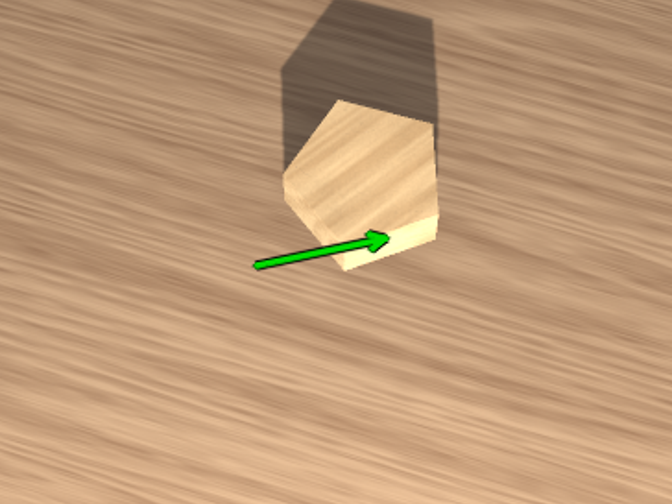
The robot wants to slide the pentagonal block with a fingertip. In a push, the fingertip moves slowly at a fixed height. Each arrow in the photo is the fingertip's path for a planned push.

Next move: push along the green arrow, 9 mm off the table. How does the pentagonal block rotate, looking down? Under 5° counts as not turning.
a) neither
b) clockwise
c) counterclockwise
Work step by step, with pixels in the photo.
The push goes from [256, 265] to [385, 238].
In the photo, it goes mostly right.
The center of mass is at [366, 184].
The push's line passes below the center of mass.
Pushing right, below the center of mass, turns it counterclockwise.
Answer: c
